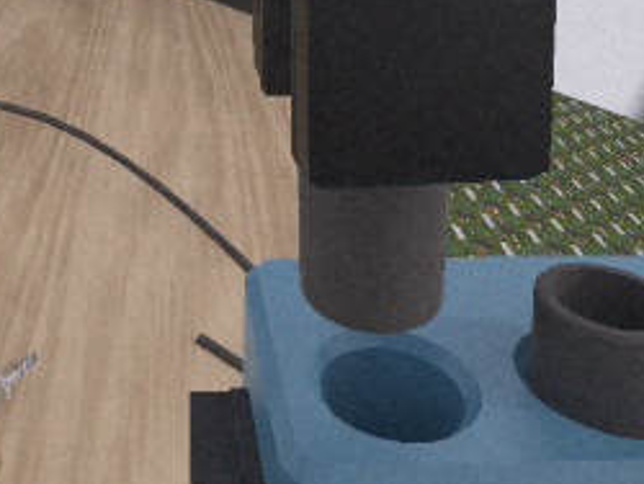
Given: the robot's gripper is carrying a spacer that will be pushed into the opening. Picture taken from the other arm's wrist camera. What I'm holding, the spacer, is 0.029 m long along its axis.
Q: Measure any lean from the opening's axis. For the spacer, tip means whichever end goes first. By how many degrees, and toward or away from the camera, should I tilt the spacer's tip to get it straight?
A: 6 degrees, toward the camera.

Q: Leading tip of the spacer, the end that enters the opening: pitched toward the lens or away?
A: Away

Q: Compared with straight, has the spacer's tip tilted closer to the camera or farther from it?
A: Farther from the camera.

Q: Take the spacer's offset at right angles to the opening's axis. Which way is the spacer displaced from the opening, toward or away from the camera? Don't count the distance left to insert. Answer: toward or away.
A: toward

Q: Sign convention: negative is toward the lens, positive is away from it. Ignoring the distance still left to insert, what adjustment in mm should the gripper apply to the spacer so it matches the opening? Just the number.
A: 0.7

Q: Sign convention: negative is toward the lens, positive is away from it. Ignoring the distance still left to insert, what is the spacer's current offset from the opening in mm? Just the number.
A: -0.7

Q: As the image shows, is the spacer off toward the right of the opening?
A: No
